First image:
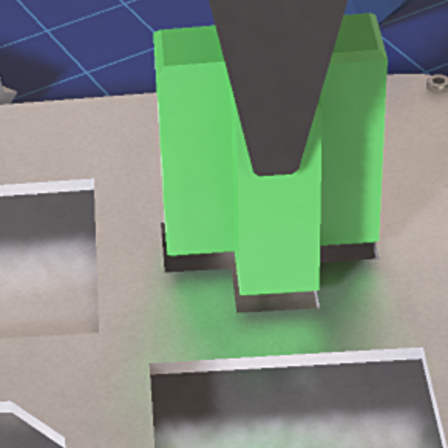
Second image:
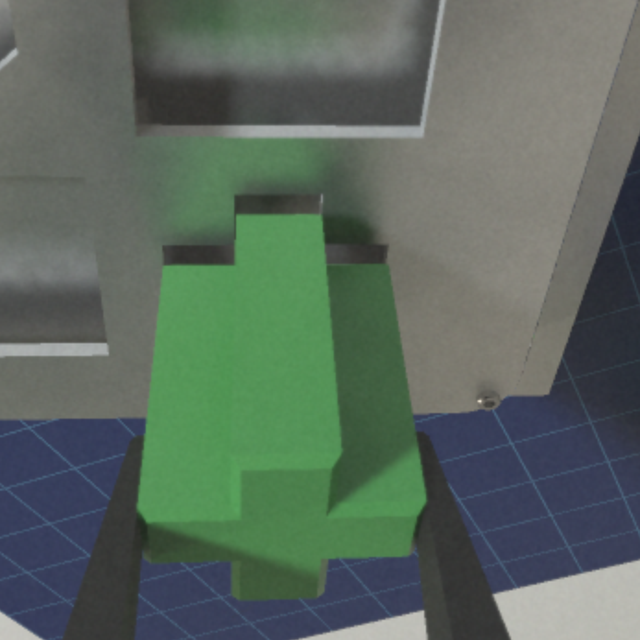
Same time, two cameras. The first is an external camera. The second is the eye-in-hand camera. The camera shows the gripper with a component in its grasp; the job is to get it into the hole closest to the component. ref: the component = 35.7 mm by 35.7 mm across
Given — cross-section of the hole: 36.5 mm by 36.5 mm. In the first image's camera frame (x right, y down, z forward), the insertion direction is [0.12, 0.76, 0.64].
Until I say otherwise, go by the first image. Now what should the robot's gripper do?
It's lined up and straight, so guide it straight in.
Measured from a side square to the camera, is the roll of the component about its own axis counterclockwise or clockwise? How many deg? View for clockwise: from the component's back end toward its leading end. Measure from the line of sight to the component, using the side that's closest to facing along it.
Counterclockwise, 5°
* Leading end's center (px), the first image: (268, 229)
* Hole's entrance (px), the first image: (267, 240)
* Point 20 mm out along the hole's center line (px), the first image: (266, 149)
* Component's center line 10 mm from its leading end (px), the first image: (268, 184)
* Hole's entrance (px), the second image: (275, 272)
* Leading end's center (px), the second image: (275, 285)
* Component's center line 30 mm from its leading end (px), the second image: (280, 466)
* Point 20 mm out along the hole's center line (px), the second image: (277, 382)
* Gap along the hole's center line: 2 mm
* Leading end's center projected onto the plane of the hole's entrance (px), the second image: (275, 274)
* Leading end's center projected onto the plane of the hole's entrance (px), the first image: (268, 239)
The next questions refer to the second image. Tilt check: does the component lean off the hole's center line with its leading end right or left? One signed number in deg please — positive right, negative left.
0
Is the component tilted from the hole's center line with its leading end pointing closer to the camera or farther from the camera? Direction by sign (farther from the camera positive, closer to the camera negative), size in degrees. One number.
0
